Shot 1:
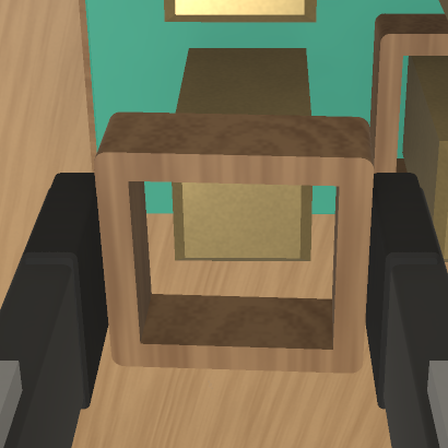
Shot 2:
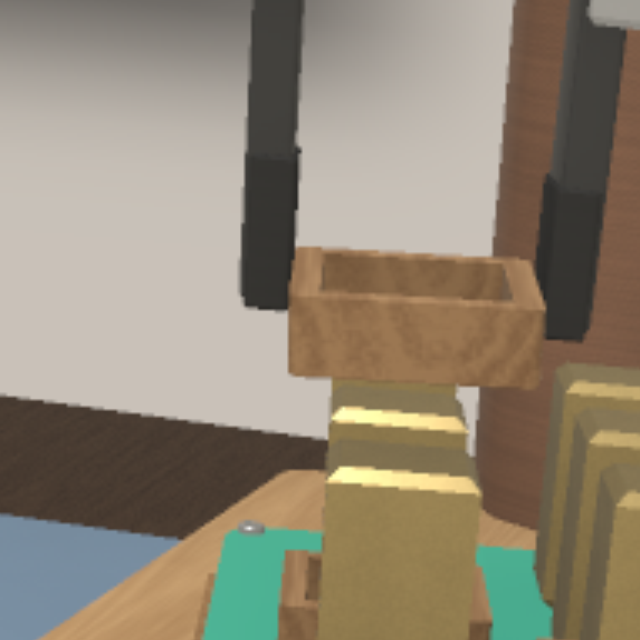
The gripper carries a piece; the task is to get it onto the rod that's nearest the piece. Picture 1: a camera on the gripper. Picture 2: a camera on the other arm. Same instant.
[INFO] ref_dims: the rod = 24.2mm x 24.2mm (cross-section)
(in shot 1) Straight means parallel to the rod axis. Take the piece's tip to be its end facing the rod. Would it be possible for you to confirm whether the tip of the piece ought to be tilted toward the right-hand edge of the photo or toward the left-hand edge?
It ought to be tilted toward the left-hand edge.
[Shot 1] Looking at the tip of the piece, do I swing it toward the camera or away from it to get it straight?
Away
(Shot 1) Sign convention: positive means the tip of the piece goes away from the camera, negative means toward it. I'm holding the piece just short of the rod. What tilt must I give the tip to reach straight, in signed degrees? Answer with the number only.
3.2
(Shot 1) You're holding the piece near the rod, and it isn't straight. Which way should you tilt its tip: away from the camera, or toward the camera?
away
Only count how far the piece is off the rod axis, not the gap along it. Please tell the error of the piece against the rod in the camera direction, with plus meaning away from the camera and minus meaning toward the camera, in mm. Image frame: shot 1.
-6.6 mm
